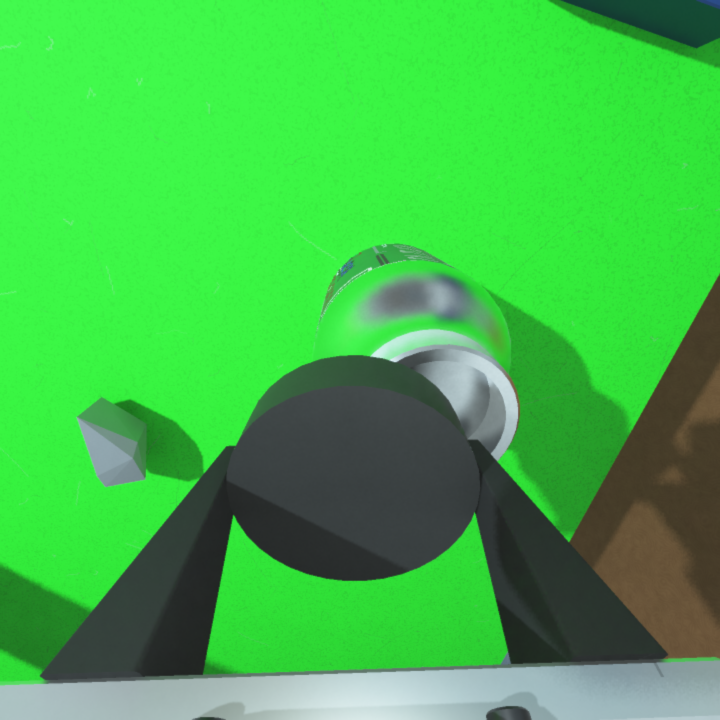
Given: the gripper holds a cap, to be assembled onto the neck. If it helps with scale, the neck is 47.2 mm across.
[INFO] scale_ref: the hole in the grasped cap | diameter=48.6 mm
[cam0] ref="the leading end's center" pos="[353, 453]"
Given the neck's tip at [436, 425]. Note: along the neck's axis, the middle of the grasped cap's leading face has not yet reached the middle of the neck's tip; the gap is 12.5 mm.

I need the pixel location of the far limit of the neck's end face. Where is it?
[446, 488]
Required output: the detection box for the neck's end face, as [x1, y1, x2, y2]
[355, 349, 517, 489]
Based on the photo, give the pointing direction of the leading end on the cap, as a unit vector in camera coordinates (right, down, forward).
[0.01, -0.42, 0.91]
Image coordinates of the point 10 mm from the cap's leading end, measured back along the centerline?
[353, 482]
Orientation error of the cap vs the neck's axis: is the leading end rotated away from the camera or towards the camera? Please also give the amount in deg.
towards, 1 deg
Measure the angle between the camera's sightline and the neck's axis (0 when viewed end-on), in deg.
34 deg
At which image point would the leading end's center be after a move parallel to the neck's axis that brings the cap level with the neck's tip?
[353, 426]
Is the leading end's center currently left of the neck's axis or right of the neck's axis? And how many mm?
left, 23 mm
